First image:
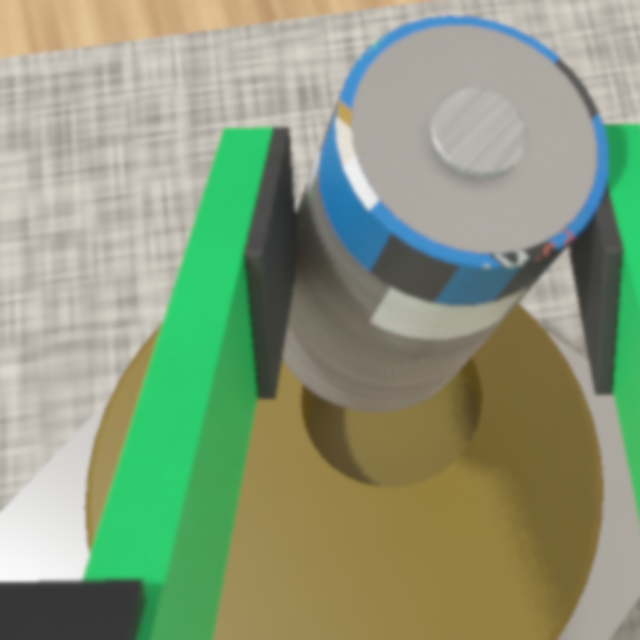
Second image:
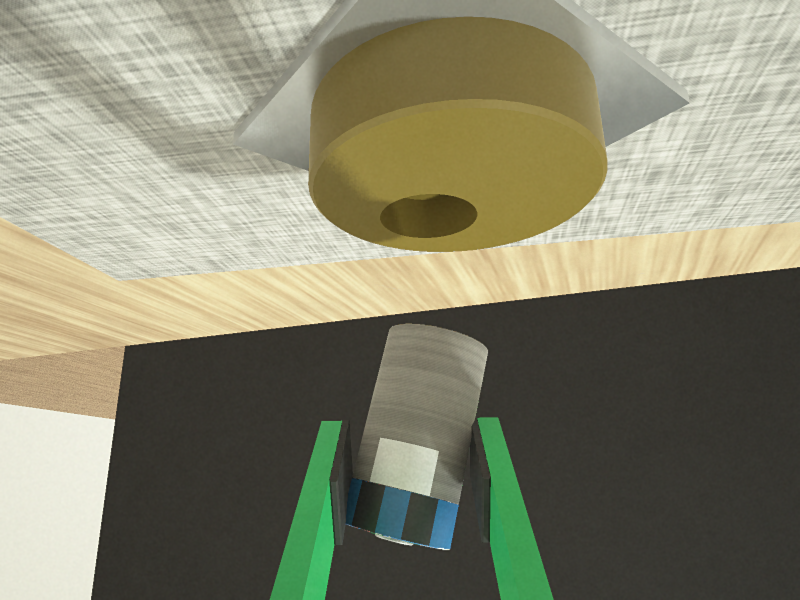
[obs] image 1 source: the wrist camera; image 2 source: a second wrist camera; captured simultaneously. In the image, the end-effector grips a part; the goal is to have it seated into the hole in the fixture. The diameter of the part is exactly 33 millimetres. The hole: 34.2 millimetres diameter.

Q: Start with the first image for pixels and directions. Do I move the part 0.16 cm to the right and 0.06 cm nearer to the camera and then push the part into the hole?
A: No. Tilt the part's back end 14° to the left and 3° further from the camera, pivoting on its tip. Then make that move, and slide it straight in.
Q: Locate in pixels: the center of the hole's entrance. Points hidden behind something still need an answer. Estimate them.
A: (391, 397)
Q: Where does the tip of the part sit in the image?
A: (371, 310)
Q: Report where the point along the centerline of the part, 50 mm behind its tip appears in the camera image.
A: (452, 175)
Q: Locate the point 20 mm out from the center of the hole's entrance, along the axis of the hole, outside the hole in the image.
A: (387, 363)
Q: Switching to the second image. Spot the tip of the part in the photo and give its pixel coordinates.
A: (438, 341)
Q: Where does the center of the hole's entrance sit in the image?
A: (428, 217)
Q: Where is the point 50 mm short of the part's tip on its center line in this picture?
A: (403, 497)
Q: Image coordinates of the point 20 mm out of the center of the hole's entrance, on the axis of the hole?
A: (430, 270)
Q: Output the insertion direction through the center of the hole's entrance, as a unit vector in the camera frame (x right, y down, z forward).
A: [-0.02, -0.95, 0.32]
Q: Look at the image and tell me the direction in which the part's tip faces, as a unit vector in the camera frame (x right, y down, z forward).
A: [0.23, -0.92, 0.32]
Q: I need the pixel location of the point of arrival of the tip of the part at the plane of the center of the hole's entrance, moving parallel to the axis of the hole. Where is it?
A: (433, 218)
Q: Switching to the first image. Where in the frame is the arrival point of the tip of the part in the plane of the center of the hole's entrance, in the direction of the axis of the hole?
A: (382, 395)
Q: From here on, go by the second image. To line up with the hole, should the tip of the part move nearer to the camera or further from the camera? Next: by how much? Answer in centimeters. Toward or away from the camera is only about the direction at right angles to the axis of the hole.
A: nearer, 0.05 cm
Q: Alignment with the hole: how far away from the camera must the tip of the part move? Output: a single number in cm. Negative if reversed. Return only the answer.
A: -0.05
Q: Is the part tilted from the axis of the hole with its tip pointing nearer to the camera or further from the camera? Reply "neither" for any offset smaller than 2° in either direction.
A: neither
